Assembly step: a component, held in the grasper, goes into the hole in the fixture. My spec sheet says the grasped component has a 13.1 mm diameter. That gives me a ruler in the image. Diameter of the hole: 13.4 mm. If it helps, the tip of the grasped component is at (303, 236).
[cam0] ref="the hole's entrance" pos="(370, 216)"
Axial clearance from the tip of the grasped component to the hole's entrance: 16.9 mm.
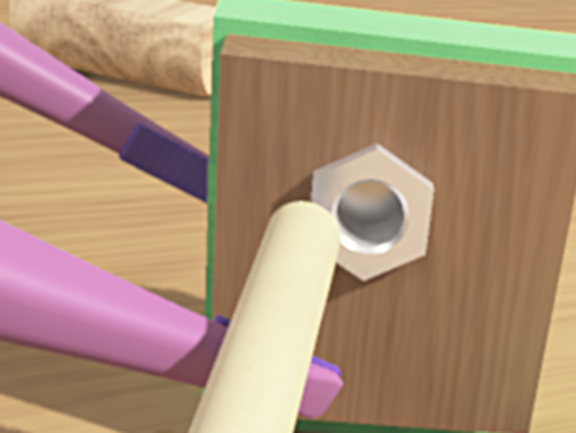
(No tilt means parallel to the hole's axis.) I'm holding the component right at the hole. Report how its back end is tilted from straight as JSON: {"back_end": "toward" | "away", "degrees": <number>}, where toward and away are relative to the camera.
{"back_end": "away", "degrees": 3}
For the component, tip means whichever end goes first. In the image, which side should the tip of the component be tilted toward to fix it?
Left
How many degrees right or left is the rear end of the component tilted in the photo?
6° left.
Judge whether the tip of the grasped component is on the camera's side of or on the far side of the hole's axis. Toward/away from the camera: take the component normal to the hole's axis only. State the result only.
Camera's side
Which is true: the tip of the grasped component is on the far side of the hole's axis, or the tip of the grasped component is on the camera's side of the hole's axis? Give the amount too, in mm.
Camera's side, 2.6 mm
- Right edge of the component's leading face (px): (340, 238)
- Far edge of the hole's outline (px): (369, 249)
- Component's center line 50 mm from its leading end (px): (258, 378)
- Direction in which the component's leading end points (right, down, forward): [0.04, -0.57, 0.82]
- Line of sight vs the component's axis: 25°
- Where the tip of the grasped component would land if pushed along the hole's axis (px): (306, 203)
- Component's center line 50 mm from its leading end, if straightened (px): (295, 366)
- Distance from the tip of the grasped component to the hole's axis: 12.6 mm
